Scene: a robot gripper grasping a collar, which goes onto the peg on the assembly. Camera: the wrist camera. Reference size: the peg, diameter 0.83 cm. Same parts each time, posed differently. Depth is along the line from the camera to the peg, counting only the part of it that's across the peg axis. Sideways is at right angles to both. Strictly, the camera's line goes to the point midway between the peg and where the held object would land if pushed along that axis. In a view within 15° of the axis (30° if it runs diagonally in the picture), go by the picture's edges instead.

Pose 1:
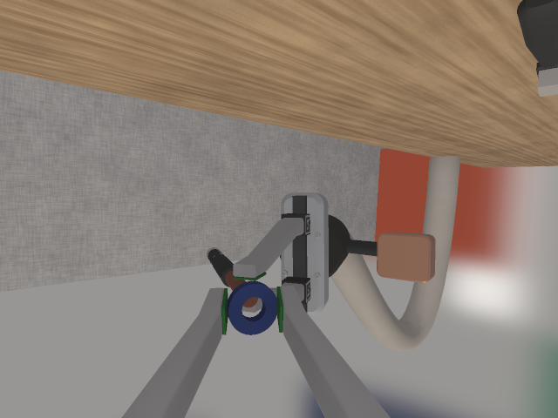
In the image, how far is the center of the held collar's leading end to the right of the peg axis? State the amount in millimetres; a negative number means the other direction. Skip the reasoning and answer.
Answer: 0.2
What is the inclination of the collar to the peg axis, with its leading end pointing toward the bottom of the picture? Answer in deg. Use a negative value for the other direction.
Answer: 0.0
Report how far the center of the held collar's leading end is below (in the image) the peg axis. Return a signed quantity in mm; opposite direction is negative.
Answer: 2.2
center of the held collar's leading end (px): [251, 305]

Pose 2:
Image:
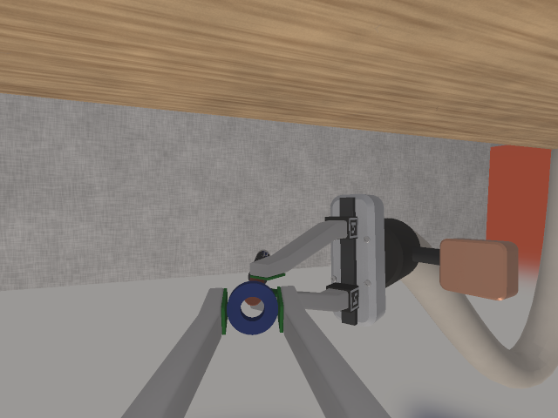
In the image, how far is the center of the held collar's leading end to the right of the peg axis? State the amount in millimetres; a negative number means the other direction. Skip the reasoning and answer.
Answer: 0.8
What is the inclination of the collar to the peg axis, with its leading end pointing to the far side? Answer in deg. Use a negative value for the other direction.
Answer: 1.1
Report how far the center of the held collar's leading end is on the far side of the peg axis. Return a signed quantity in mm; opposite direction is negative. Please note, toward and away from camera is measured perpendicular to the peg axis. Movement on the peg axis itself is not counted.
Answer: 2.7
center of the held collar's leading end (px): [252, 305]

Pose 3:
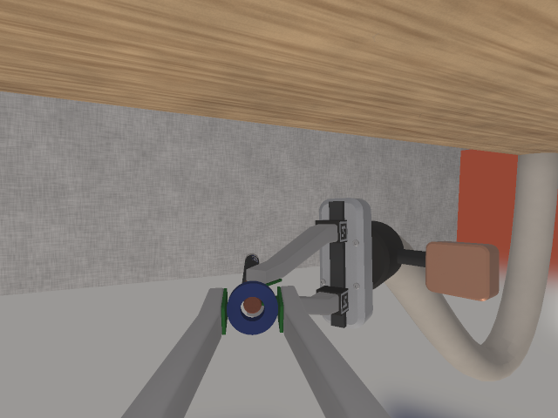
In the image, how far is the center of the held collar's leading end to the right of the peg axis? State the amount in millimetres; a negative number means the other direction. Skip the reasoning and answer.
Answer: 0.0
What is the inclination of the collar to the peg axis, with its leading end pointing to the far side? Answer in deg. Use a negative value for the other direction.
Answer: 0.0
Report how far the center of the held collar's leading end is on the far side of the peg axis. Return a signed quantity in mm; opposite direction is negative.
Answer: 0.0
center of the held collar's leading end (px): [252, 305]

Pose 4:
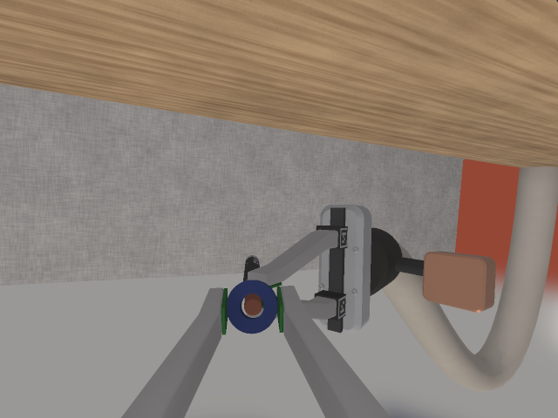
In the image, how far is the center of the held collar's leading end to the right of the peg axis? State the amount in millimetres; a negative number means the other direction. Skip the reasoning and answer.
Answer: 0.2
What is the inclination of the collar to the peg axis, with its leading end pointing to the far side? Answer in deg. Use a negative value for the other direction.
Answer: 12.7
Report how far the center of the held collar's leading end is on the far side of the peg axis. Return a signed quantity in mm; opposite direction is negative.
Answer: -2.4
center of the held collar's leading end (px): [253, 305]

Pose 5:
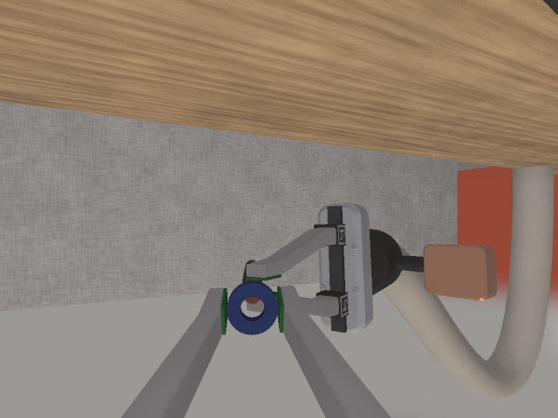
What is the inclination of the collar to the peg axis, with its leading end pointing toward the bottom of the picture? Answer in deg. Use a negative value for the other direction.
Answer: -4.0
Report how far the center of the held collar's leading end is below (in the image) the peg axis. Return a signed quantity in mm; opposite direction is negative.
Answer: 3.8
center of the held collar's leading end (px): [252, 305]

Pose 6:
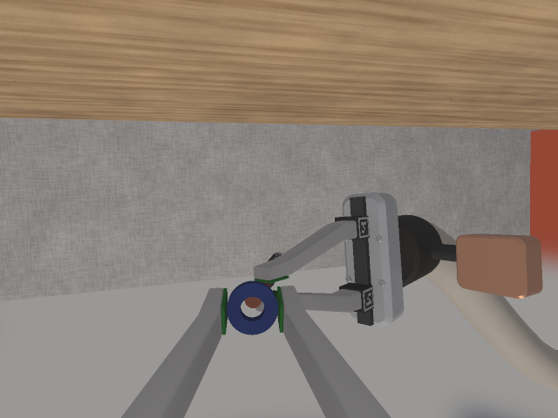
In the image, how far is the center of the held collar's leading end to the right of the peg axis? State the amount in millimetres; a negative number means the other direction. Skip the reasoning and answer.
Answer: 1.2
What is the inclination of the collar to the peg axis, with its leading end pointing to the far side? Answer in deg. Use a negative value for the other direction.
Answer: 5.5
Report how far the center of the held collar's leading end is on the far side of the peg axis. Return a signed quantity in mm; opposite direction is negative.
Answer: -1.0
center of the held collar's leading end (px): [252, 305]

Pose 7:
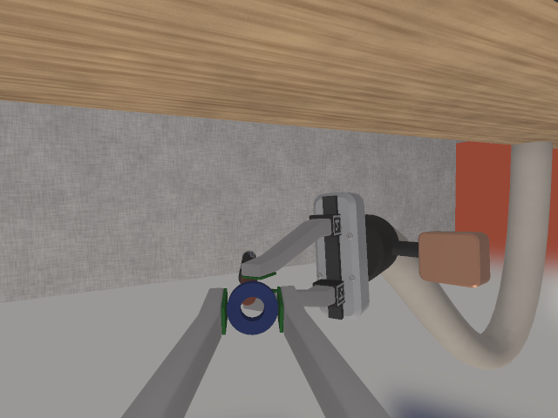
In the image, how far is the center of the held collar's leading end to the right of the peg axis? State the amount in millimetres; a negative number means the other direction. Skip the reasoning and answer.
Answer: 2.4
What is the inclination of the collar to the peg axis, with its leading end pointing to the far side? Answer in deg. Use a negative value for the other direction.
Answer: 0.0
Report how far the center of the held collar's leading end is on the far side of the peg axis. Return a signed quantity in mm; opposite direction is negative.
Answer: 2.1
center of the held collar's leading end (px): [252, 305]

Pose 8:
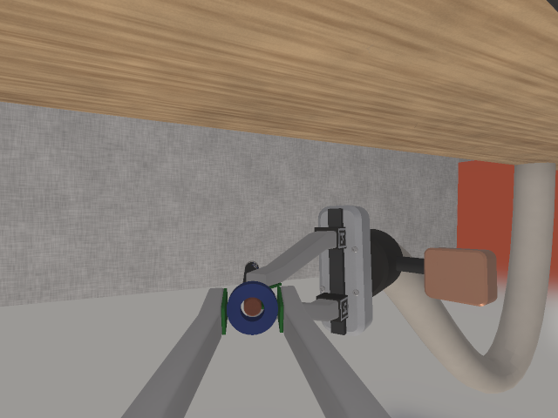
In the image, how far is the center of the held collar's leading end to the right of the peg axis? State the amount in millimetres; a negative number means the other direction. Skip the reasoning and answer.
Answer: 0.0
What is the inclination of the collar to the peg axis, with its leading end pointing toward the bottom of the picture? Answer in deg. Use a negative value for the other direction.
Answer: -3.8
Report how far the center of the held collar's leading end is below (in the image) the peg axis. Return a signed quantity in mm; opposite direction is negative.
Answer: -1.5
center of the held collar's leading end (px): [252, 305]
